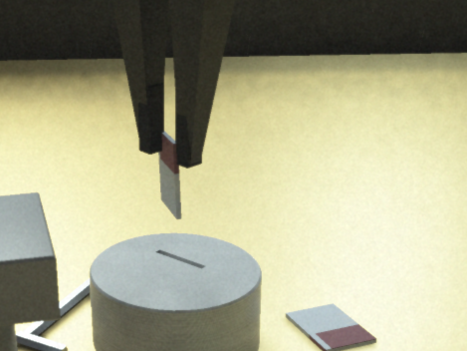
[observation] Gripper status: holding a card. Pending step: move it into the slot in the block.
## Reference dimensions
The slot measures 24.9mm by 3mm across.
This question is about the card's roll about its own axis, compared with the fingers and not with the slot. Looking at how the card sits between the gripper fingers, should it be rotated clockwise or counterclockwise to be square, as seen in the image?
Counterclockwise

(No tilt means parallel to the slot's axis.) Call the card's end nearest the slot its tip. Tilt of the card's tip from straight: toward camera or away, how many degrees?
Toward, 1.8°

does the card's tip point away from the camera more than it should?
no

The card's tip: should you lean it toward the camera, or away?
away

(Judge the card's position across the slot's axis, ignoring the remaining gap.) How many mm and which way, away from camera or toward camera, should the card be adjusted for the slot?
4 mm away from the camera.

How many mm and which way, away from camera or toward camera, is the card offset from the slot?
4 mm toward the camera.

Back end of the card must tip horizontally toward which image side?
Right

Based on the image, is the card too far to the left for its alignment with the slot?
Yes

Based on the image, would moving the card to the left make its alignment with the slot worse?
Yes

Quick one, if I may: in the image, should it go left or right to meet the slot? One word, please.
right

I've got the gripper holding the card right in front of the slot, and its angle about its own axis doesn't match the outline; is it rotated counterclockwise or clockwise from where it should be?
It's rotated 35.9° clockwise from where it should be.
